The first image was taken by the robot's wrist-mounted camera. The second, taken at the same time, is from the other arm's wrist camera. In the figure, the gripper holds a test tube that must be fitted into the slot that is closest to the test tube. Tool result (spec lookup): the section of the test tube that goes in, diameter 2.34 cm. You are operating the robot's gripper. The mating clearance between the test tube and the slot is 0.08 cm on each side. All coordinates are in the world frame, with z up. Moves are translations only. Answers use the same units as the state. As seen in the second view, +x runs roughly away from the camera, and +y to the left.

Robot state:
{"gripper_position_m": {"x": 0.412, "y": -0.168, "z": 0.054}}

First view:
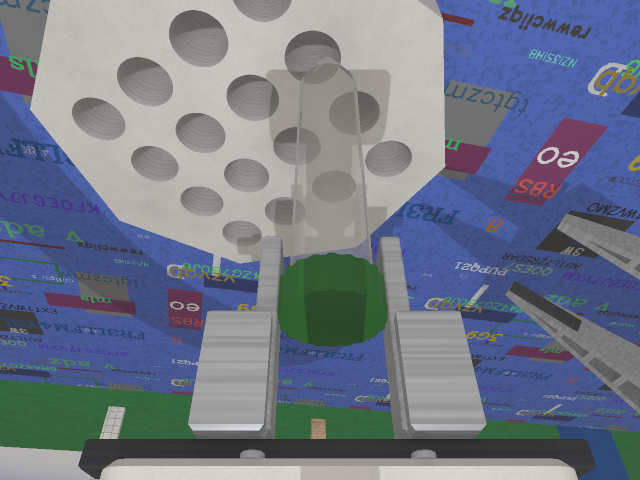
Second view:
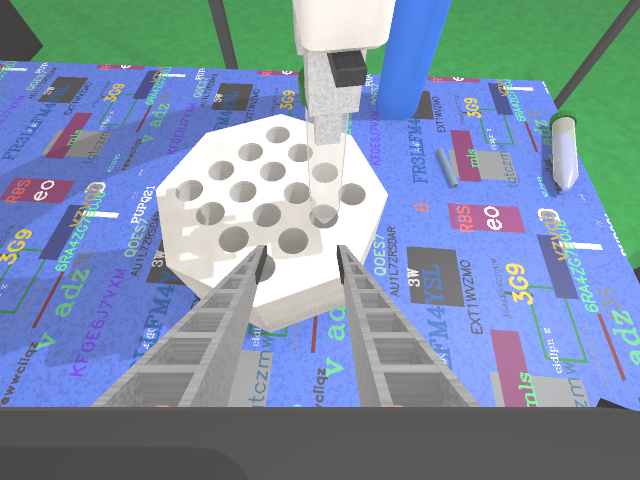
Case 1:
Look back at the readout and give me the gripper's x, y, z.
{"x": 0.412, "y": -0.168, "z": 0.054}
